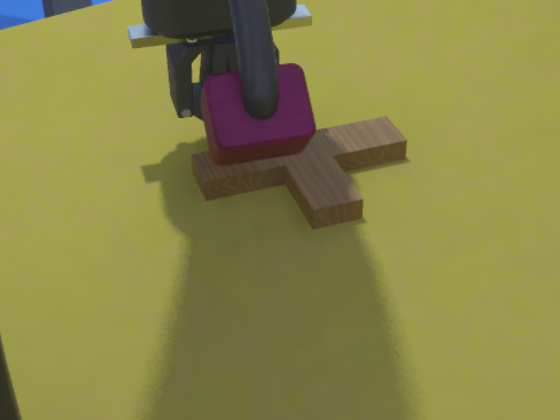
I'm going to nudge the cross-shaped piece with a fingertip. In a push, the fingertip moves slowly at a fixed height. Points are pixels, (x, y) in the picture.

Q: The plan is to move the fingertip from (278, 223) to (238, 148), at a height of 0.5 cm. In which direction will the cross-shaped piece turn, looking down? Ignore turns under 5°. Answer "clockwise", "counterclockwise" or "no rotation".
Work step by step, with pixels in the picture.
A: In the picture, it goes mostly up.
The center of mass is at (300, 156).
The push's line passes left of the center of mass.
Pushing up, left of the center of mass, turns it clockwise.
Answer: clockwise
